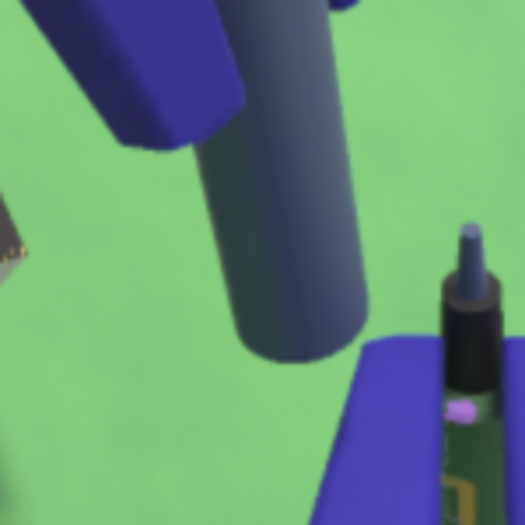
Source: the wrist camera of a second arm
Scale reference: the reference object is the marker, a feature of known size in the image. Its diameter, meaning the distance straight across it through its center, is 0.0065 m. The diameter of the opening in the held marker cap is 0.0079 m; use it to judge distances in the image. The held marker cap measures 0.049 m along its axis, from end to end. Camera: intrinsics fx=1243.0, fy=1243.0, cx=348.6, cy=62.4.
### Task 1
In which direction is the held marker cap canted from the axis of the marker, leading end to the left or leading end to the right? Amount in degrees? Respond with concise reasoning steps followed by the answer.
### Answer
Leading end at [302, 313]
30 mm back along its center line: [246, 16]
If it were straight, that would be at [265, 19]
The difference has a component of 18.6 px to the left
At about 14.31 px/mm, that's 18.6 / 14.31 = 1.3 mm
Its rear end leans asin(1.3 / 30) = 2° that way, so its leading end points to the right
Answer: right, 2°
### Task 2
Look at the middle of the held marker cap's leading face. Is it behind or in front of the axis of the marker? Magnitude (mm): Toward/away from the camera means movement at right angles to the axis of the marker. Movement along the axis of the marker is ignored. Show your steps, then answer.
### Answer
Leading end at [302, 313], marker at [470, 229]
Gap along the axis ≈ 1.8 mm
Pushed straight on, it lands at [303, 328]
Its miss has a component of 88.4 px toward the viewer
Scale that way ≈ 8.34 px/mm
Offset = 88.4 / 8.34 = 10.6 mm
Answer: in front, 10.6 mm
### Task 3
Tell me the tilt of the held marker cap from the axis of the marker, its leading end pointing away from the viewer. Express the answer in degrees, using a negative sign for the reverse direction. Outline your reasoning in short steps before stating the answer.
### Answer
If it were straight, the held marker cap would be seen about 42° from end-on
It's seen about 44° from end-on
Its rear end leans 44 - 42 = 2° away from the viewer, so its leading end points toward the viewer
Answer: -2
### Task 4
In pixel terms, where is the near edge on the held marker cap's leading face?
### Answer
[301, 366]
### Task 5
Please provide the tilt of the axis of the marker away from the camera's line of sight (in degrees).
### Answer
46°
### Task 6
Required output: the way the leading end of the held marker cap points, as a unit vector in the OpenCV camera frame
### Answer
[0.11, 0.81, 0.58]
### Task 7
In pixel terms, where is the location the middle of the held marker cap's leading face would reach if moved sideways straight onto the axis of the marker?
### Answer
[470, 215]
